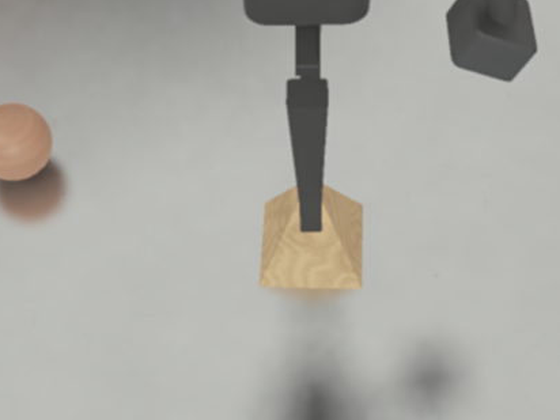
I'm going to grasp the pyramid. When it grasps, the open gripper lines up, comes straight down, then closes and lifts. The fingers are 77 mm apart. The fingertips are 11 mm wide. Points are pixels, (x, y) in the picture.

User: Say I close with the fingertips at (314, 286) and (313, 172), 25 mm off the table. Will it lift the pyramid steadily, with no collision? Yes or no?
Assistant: Yes
